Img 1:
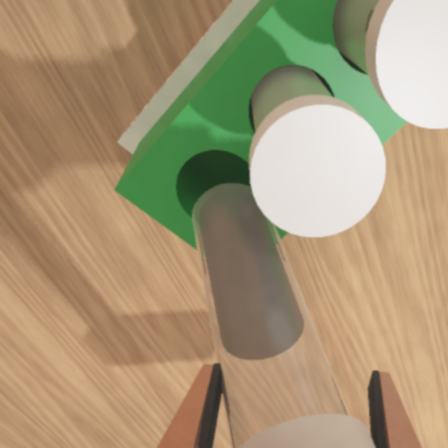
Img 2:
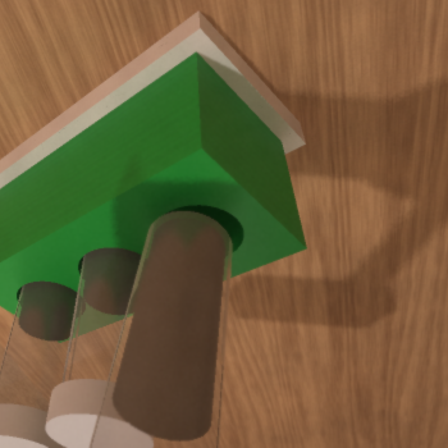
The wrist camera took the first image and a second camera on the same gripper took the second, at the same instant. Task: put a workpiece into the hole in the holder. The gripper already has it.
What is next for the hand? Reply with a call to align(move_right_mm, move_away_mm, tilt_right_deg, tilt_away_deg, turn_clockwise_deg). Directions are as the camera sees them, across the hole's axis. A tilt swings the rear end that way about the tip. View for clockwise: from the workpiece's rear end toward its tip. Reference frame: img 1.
align(-3.8, -4.6, -9, -7, 0)
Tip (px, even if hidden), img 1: (230, 214)
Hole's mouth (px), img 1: (218, 190)
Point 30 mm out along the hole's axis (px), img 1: (215, 236)
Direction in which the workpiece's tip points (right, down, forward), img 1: [-0.29, -0.67, 0.69]
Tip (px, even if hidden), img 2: (189, 241)
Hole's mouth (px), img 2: (198, 234)
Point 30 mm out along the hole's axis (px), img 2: (201, 330)
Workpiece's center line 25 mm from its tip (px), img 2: (177, 313)
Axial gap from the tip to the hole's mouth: 7 mm
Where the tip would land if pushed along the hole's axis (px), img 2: (188, 222)
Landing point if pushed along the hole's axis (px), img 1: (230, 205)
